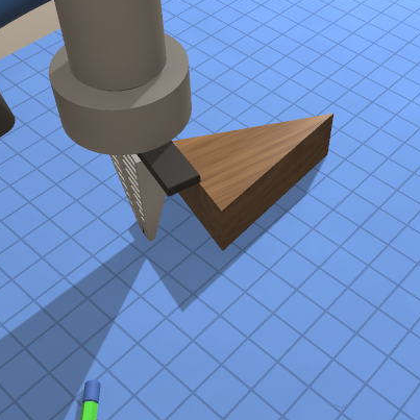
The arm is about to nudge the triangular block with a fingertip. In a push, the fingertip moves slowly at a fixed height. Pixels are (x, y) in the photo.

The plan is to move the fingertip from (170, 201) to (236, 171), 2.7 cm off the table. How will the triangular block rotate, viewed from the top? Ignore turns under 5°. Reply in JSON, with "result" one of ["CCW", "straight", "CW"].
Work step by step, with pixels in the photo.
In the photo, it goes mostly right.
The center of mass is at (242, 174). Projected to the push's height, it's at (242, 168).
The push's line passes through the center of mass.
Pushing right, through the center of mass, slides it with almost no turn.
Answer: {"result": "straight"}
